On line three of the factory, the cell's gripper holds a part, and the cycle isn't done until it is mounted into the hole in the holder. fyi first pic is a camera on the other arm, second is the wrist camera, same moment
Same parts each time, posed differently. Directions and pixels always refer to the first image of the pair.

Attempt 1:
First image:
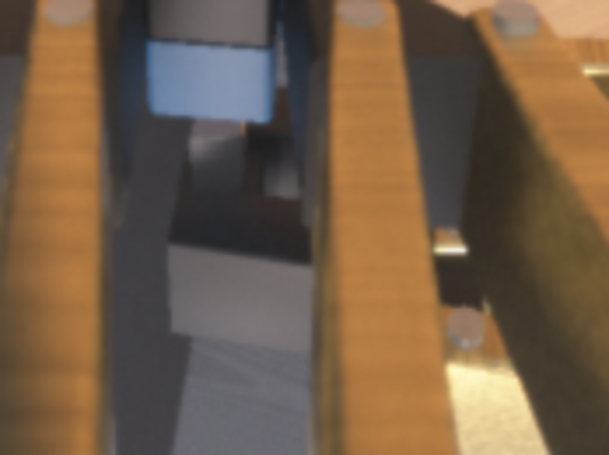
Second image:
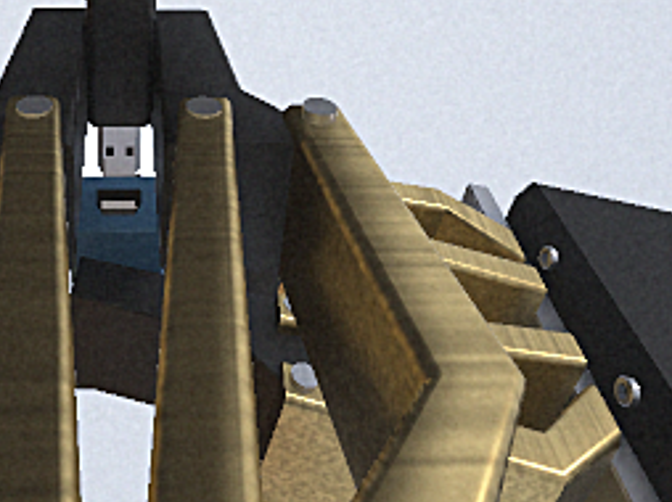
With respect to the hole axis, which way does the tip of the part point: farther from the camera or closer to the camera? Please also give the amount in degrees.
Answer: 0°
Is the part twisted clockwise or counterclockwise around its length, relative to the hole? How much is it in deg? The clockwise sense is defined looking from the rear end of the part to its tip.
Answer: 0°
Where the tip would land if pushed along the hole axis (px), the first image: [219, 75]

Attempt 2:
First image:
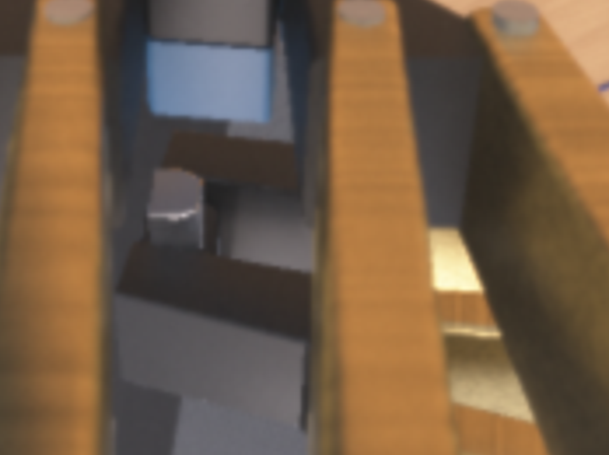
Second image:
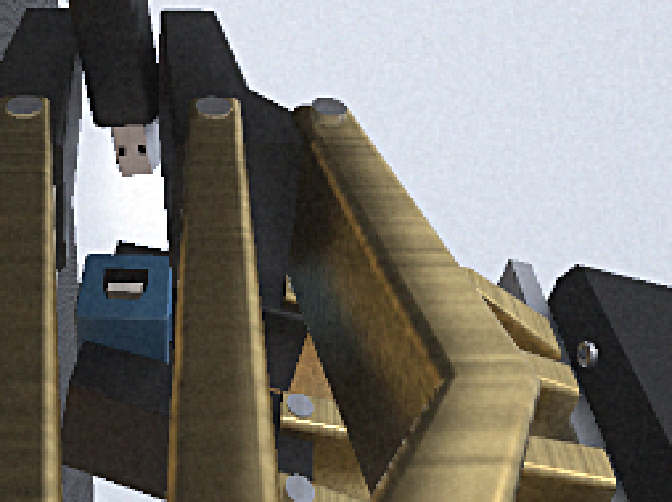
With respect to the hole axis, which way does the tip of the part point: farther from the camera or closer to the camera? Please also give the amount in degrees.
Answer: 8° closer
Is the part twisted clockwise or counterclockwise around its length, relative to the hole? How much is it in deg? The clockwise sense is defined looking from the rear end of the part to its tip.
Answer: 3° clockwise
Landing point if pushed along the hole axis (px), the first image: [169, 83]

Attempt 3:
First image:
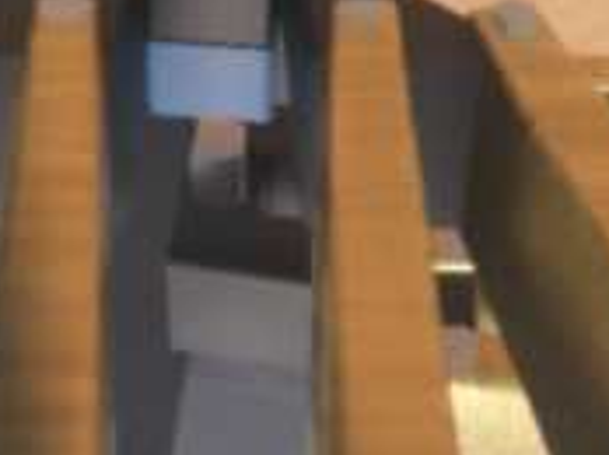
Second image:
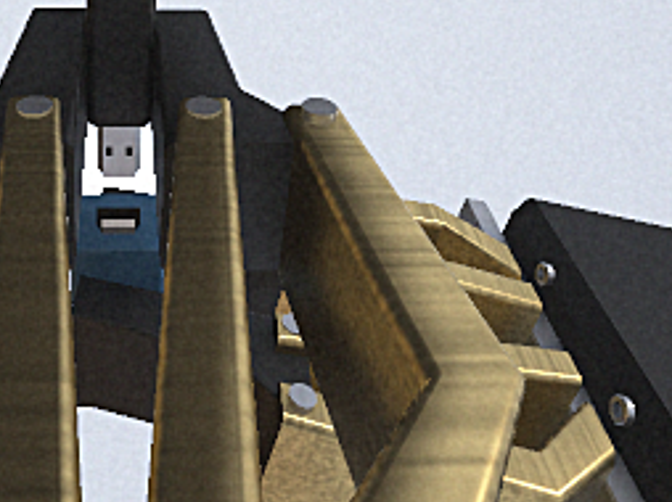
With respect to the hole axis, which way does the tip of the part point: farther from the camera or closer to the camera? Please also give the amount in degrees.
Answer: 0°
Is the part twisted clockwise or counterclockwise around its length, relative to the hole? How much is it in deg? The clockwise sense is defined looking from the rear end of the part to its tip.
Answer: 0°
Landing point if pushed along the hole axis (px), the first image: [218, 74]

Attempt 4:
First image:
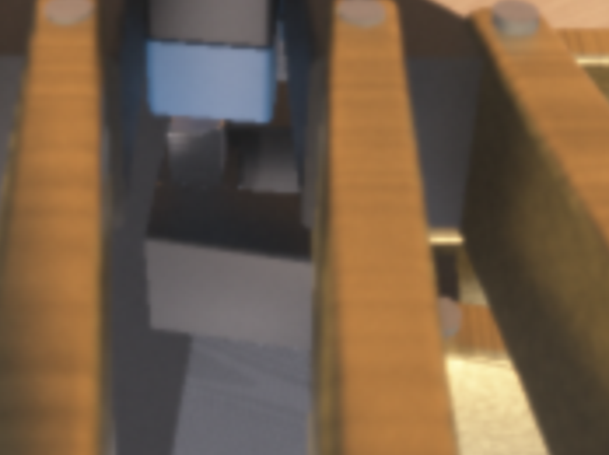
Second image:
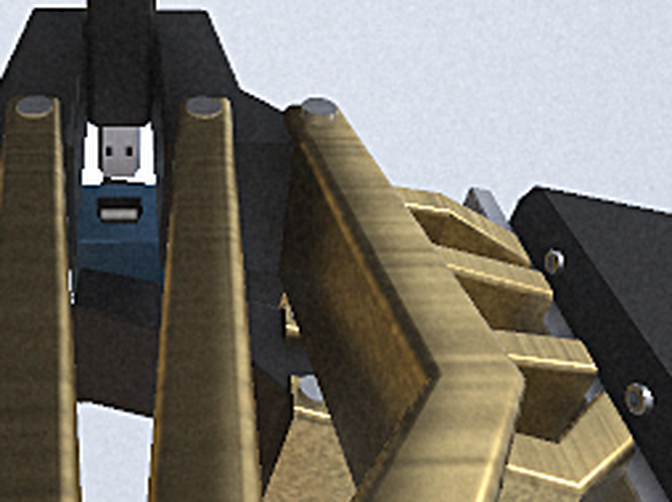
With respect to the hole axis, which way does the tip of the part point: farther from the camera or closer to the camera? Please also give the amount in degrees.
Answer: 0°
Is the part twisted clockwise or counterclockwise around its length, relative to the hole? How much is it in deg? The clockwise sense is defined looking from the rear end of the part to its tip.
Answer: 1° clockwise
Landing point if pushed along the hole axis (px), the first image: [196, 72]

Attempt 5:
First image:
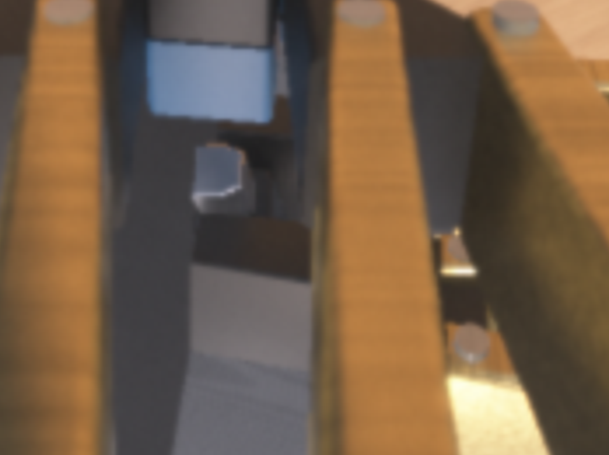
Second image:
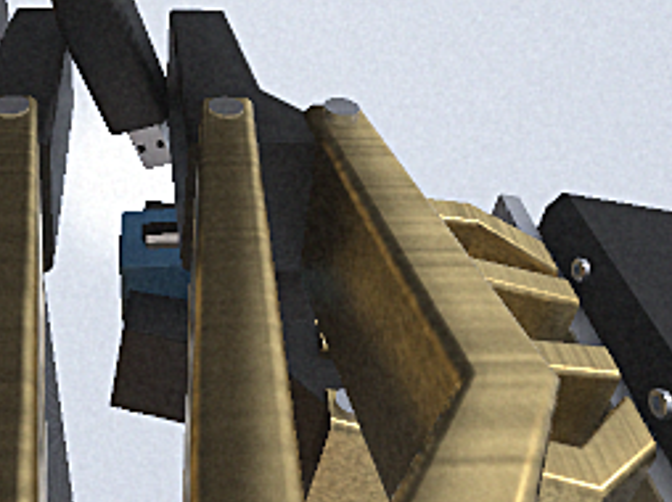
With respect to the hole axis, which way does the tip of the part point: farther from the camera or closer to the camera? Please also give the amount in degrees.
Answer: 16° closer
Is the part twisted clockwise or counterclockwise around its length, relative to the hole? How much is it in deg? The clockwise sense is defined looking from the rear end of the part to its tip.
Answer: 2° clockwise
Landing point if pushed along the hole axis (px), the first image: [216, 74]

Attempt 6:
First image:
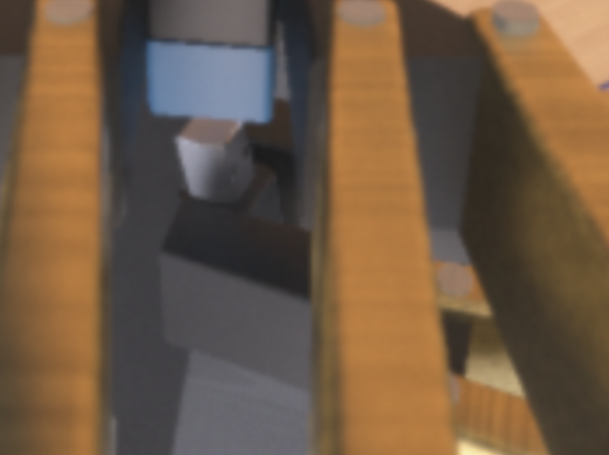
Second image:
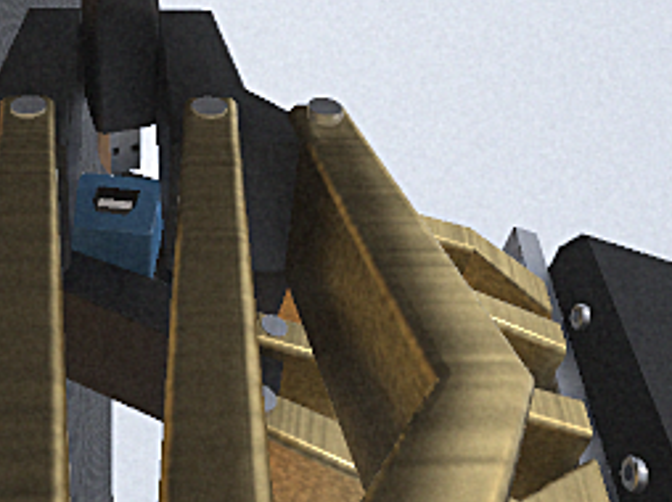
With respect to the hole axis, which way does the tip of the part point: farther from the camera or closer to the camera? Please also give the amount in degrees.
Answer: 2° farther
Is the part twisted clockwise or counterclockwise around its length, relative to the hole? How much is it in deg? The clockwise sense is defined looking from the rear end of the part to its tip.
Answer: 24° counterclockwise
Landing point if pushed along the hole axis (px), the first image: [211, 79]
